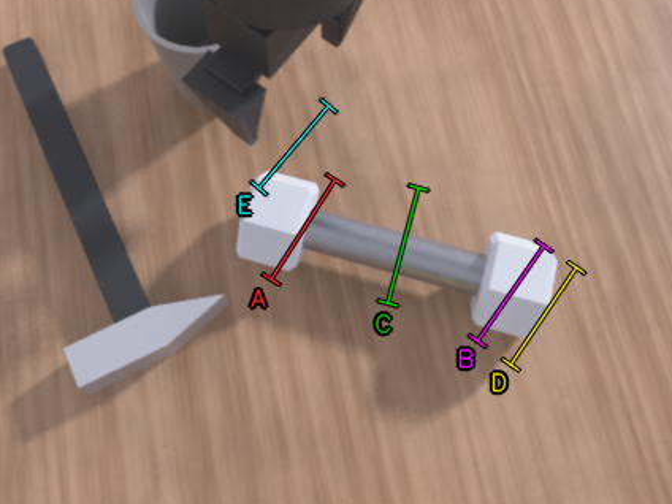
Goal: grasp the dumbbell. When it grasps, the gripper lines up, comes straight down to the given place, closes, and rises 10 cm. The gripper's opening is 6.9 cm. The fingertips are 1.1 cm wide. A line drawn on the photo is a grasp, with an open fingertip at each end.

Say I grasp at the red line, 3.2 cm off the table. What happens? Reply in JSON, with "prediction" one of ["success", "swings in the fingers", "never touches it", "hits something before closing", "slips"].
{"prediction": "slips"}
